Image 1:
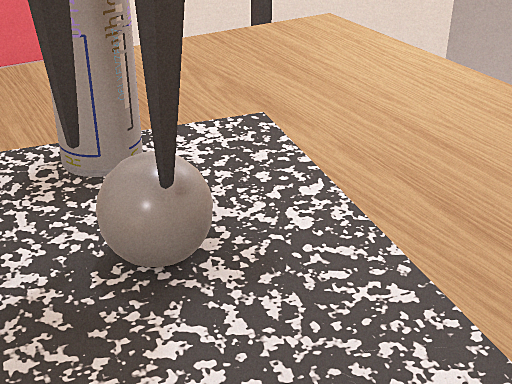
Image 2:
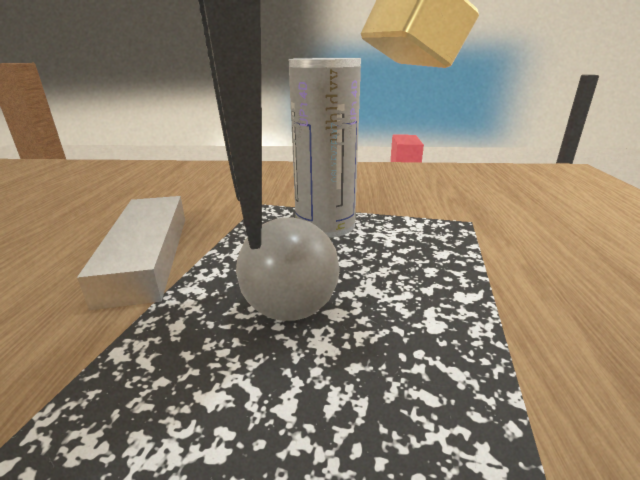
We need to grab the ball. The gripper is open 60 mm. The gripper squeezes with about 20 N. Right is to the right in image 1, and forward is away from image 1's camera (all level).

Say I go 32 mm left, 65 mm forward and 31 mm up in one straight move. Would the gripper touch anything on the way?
No
